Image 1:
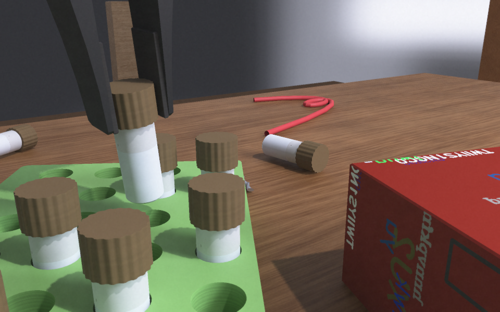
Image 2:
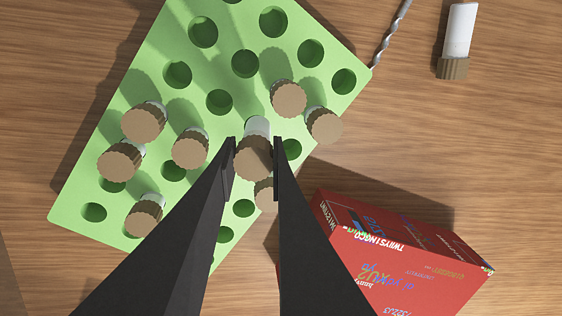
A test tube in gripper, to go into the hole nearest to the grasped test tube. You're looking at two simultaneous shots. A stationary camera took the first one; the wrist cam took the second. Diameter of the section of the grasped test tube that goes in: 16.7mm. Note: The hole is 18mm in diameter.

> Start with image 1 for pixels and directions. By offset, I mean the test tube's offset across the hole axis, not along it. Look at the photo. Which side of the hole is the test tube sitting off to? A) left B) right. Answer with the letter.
A

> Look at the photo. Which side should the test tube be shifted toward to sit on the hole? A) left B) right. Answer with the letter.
B

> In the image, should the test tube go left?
No

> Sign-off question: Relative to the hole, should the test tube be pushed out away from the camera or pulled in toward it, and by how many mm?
In toward the camera, 3.5 mm

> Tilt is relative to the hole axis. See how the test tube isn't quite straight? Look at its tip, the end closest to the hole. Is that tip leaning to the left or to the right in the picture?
Right

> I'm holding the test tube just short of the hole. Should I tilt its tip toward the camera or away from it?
Toward the camera.
